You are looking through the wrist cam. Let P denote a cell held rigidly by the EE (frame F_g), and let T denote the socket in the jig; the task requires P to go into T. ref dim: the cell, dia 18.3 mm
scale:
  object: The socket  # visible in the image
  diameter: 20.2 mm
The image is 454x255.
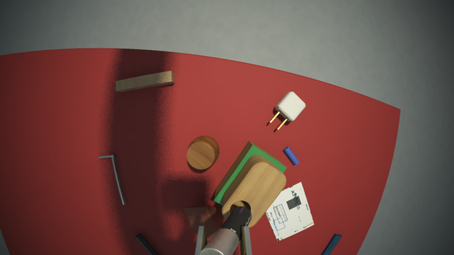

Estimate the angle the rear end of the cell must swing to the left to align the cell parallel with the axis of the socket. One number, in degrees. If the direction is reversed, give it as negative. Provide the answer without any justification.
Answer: -19
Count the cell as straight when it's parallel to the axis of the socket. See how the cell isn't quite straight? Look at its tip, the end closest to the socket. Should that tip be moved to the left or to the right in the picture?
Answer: Left
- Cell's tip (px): (242, 215)
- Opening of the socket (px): (240, 209)
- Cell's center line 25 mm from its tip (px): (233, 228)
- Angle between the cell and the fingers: 25°
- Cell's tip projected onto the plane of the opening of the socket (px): (241, 209)
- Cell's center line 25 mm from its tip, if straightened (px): (244, 229)
